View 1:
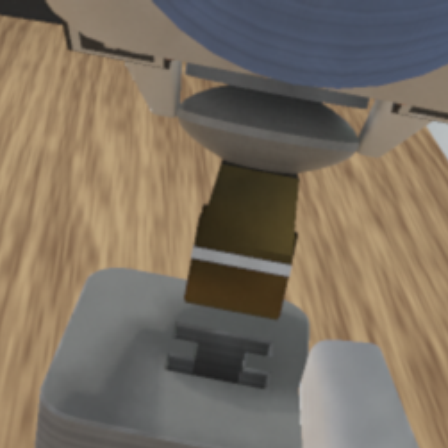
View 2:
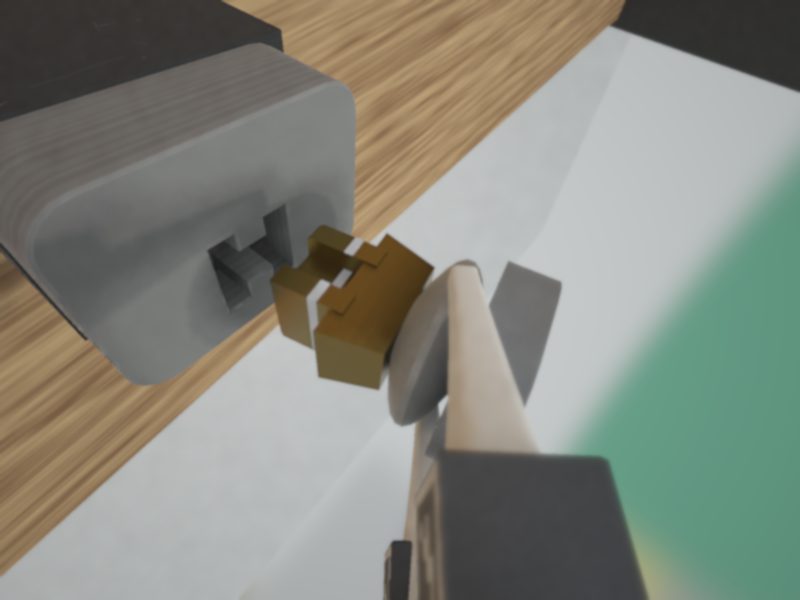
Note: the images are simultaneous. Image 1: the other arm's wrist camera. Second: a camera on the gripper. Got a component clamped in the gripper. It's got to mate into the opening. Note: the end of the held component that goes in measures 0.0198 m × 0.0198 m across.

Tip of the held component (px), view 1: (231, 301)
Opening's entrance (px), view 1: (220, 354)
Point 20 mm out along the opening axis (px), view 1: (238, 268)
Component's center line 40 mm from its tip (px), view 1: (273, 100)
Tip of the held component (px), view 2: (299, 279)
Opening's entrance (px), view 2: (258, 259)
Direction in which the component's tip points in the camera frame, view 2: [-0.90, -0.39, 0.19]
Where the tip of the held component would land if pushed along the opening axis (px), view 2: (266, 254)
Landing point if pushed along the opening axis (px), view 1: (221, 349)
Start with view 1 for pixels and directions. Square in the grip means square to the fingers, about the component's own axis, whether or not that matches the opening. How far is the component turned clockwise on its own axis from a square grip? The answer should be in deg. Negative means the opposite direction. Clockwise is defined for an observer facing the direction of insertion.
0
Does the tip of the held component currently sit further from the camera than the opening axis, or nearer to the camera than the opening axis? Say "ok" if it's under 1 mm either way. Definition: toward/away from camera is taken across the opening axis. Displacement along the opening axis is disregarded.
Further
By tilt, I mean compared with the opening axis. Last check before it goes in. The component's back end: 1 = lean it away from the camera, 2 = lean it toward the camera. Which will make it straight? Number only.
2
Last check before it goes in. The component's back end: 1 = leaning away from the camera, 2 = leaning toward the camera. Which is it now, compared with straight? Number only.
1
